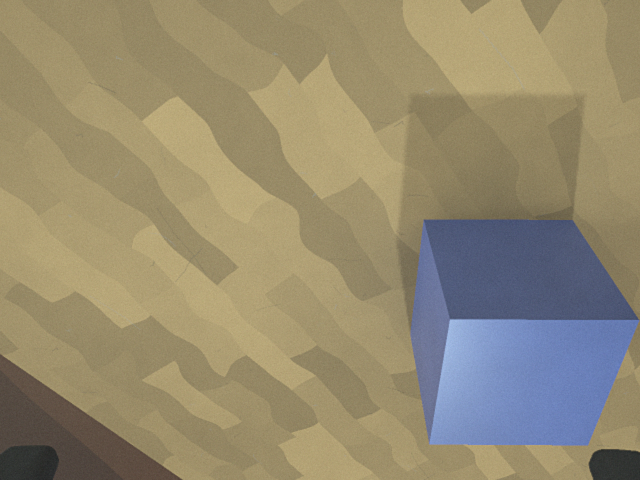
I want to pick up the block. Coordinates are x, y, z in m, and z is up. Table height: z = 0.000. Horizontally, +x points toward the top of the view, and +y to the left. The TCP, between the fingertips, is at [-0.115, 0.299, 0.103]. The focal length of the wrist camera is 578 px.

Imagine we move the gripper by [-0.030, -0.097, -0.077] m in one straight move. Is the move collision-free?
No

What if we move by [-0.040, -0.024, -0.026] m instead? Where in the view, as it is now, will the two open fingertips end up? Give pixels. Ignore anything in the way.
[234, 464] and [603, 466]
